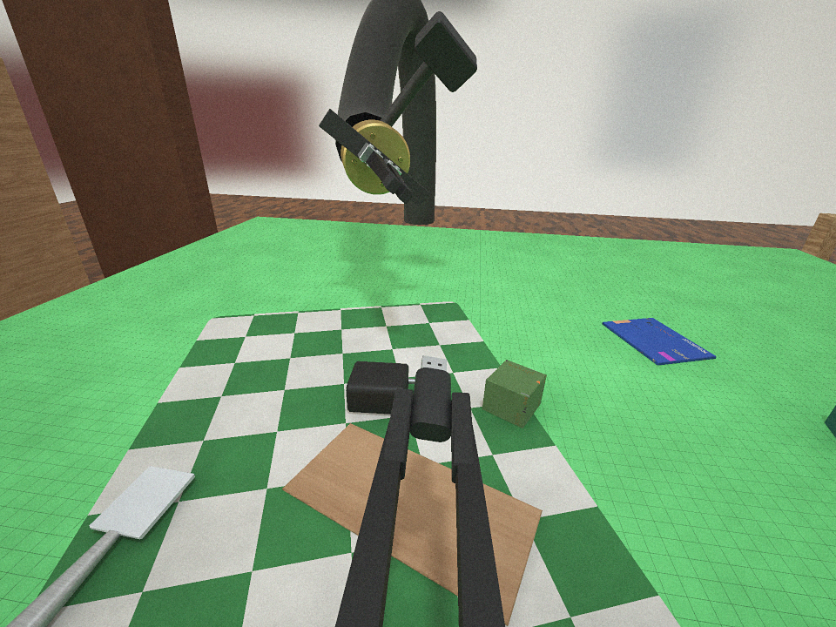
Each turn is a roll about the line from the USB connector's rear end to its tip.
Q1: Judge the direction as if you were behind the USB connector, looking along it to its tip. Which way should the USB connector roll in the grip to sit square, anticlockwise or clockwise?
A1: Anticlockwise
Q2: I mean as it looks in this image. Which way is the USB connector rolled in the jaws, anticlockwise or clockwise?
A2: Clockwise
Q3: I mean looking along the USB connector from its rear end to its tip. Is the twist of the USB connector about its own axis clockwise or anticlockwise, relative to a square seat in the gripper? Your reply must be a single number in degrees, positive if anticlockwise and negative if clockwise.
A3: -8
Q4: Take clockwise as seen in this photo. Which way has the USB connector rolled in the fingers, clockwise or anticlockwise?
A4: Clockwise
